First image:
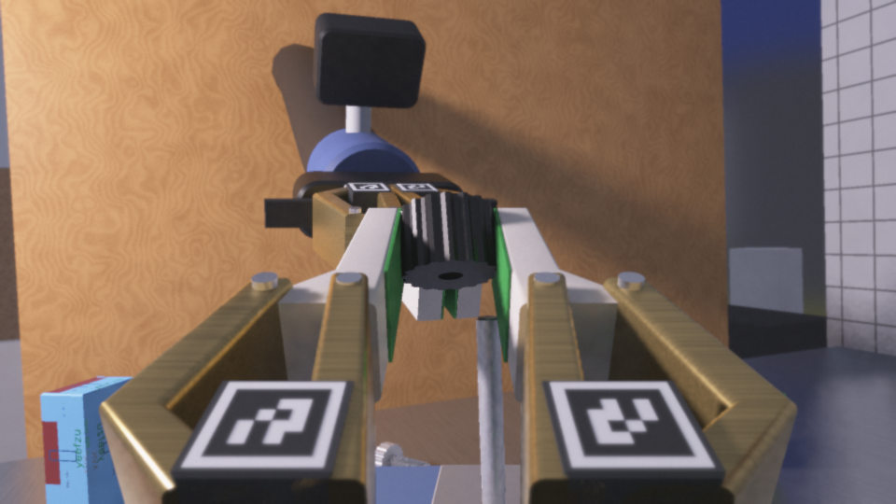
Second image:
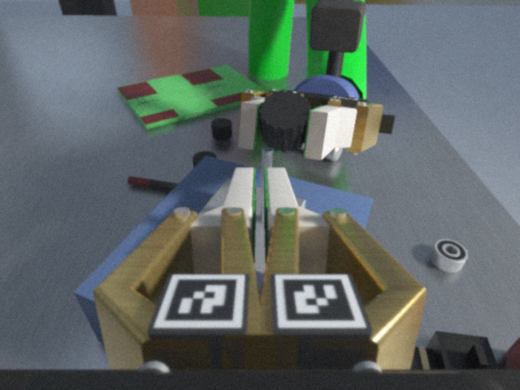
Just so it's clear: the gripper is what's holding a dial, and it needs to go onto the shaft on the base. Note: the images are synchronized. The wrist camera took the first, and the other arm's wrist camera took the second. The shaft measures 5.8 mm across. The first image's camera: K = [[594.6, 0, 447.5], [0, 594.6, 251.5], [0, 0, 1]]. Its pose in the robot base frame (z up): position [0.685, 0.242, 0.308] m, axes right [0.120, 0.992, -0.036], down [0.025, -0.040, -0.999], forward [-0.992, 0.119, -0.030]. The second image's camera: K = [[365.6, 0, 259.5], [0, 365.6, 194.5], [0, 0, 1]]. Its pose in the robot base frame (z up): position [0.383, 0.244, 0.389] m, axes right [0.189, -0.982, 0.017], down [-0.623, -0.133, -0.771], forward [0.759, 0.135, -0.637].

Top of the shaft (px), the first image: (487, 316)
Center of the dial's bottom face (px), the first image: (450, 276)
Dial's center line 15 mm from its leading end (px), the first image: (446, 219)
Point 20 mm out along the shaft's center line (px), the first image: (484, 234)
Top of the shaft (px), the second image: (267, 147)
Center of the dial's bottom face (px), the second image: (285, 132)
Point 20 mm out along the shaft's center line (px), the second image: (269, 112)
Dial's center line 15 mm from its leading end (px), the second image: (285, 112)
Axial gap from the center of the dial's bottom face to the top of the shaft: 10.3 mm
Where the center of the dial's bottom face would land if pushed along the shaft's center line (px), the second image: (284, 150)
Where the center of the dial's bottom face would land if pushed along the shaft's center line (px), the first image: (452, 318)
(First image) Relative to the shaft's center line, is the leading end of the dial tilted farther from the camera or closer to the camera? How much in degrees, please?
Closer, 22°
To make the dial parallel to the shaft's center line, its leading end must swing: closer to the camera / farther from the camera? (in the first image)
Farther
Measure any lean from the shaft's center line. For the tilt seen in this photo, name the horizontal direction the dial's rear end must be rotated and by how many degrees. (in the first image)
Right, 3°
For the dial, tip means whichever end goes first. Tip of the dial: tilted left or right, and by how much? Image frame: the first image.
Right by 3°
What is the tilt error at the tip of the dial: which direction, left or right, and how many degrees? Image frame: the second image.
Right, 3°
